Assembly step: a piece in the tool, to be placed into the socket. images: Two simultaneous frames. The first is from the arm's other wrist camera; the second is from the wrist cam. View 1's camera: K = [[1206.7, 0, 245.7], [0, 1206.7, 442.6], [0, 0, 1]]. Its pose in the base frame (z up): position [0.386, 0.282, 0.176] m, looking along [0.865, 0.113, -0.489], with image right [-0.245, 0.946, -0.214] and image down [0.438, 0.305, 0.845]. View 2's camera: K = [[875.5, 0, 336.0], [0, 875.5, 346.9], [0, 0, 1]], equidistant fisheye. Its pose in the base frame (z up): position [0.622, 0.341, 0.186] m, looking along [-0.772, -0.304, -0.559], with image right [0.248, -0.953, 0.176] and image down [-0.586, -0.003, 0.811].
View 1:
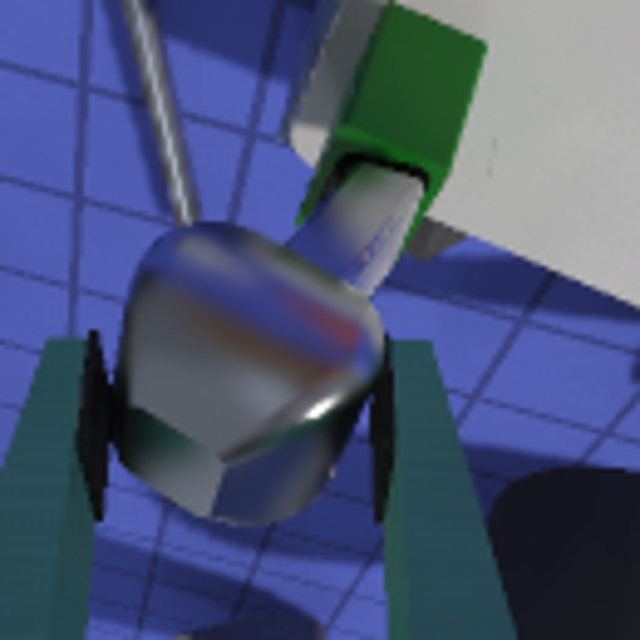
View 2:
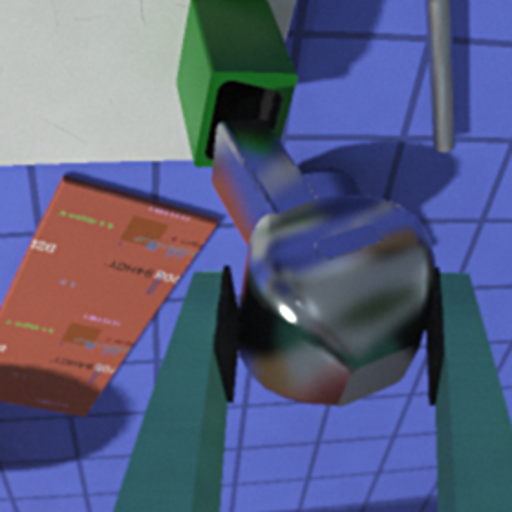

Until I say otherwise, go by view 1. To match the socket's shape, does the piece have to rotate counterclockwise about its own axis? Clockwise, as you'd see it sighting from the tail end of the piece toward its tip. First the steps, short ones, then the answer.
Across its tip, its midline runs from (346, 191) to (408, 227)
Matched to the socket, that would run from (347, 189) to (406, 229)
So it's rolled about 6° counterclockwise
So: no

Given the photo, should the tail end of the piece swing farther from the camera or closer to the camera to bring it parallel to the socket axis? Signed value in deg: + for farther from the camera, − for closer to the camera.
6

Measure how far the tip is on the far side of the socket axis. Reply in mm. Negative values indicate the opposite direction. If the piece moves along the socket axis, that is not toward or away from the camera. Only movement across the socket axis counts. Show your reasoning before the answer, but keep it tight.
View 1: tip at (377, 209), socket at (368, 199)
View 2: tip at (238, 147), socket at (244, 122)
Let g be the gap along the axis, d the offset away from view 1's camera, and s the offset to the right in view 1
s ≈ 1.7 mm
In view 1 it looks 0.8 mm out along the axis: 0.74 g + 0.67 d = 0.8
In view 2 it looks 4.3 mm out along the axis: 0.67 g - 0.72 d - 0.2 s = 4.3
Solving: g = 3.8 mm, d = -3.0 mm
So: -3.0
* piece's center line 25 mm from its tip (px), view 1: (290, 315)
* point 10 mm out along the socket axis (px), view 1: (350, 250)
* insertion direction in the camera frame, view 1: [0.29, -0.82, 0.50]
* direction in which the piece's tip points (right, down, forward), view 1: [0.51, -0.66, 0.56]
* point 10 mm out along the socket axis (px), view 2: (254, 156)
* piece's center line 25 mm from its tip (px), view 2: (298, 244)
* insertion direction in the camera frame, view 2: [-0.26, -0.81, 0.53]
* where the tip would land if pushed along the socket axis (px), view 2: (234, 134)
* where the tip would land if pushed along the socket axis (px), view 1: (383, 190)
